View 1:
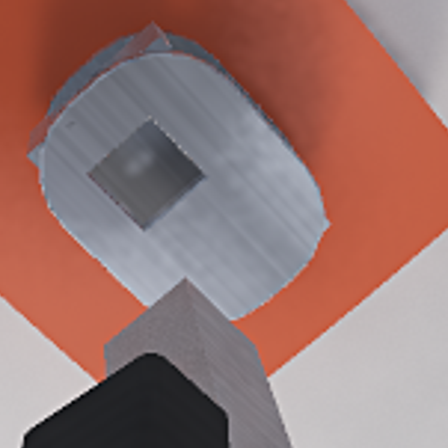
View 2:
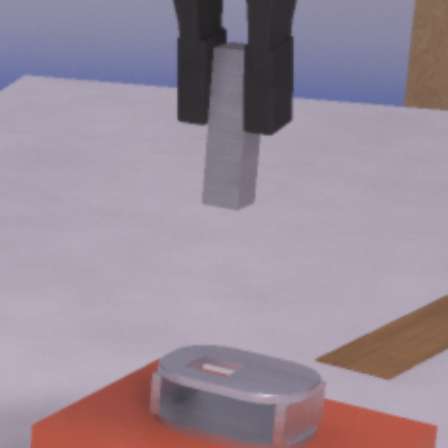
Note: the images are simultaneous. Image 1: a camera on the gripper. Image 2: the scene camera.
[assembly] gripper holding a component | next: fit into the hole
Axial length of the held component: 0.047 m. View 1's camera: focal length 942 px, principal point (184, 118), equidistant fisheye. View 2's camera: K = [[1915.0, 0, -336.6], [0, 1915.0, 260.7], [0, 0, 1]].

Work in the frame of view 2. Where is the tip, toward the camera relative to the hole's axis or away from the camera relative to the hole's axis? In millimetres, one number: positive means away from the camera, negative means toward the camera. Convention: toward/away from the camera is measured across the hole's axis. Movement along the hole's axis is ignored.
-0.6

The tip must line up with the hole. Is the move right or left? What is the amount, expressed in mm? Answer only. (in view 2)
right, 0.3 mm
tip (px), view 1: (180, 345)
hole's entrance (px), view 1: (147, 175)
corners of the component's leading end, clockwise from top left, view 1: (103, 345), (185, 277), (255, 345), (175, 408)
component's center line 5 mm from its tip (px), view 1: (185, 370)
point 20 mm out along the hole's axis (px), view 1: (158, 225)
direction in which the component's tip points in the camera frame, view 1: [-0.11, -0.28, 0.95]
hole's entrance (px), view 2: (215, 365)
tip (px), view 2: (228, 203)
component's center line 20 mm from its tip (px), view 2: (233, 138)
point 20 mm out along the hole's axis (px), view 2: (220, 303)
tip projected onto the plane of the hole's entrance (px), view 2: (214, 365)
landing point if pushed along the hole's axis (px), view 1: (144, 178)
